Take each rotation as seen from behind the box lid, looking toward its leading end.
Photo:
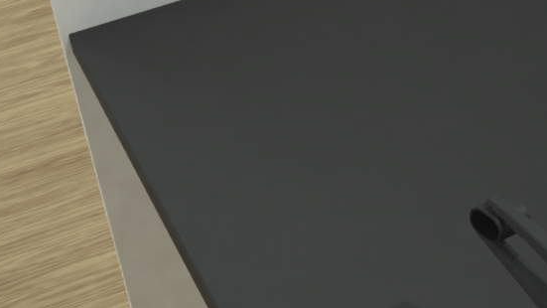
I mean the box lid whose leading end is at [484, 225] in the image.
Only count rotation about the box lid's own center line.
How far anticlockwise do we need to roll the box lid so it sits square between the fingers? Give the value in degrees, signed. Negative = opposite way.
+11
